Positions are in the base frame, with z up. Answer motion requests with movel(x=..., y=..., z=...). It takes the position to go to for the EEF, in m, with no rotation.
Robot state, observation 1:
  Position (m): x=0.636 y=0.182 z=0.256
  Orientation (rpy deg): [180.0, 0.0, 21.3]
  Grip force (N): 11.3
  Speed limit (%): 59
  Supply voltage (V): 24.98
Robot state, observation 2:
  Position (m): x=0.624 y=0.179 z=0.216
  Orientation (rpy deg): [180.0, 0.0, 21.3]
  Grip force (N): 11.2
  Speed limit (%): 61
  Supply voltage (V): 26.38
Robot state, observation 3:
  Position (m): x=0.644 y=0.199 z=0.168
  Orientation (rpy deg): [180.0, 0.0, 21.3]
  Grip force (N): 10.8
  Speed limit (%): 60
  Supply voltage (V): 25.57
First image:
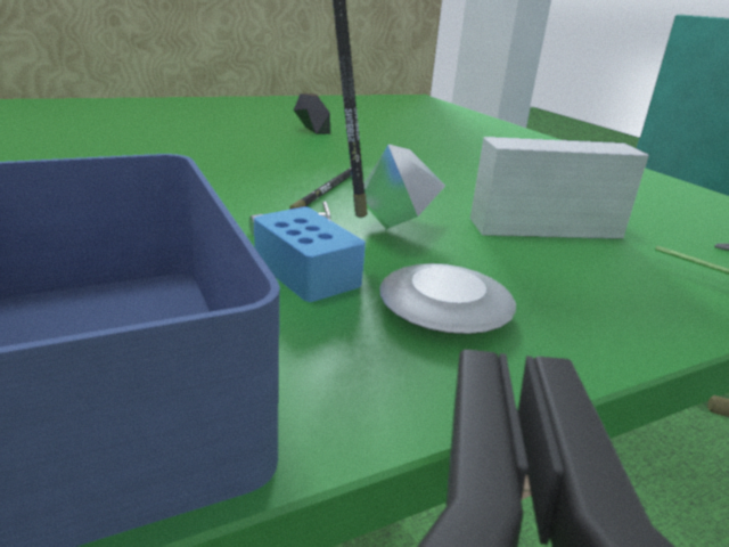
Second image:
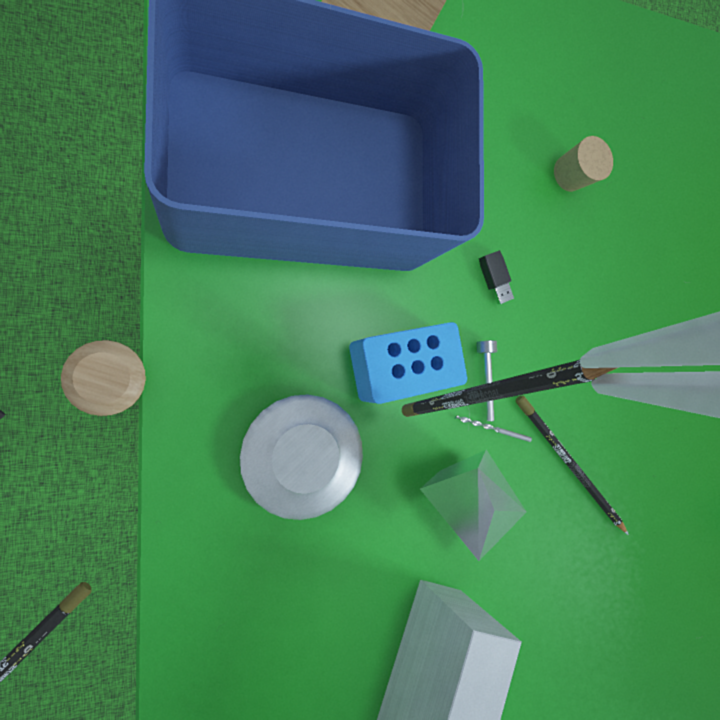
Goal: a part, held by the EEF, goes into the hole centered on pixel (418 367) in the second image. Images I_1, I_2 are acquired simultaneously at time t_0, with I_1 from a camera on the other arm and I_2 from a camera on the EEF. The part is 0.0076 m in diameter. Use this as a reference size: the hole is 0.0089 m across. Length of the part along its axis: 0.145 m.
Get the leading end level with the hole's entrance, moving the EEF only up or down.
movel(x=0.644, y=0.199, z=0.159)
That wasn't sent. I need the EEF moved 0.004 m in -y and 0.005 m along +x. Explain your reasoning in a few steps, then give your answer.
Now at x=0.644 y=0.199 z=0.168
Move by x=0.005 y=-0.004 z=0.000
x: 0.644 + 0.005 = 0.649
y: 0.199 - 0.004 = 0.195
z: 0.168 + 0.000 = 0.168
Answer: movel(x=0.649, y=0.195, z=0.168)
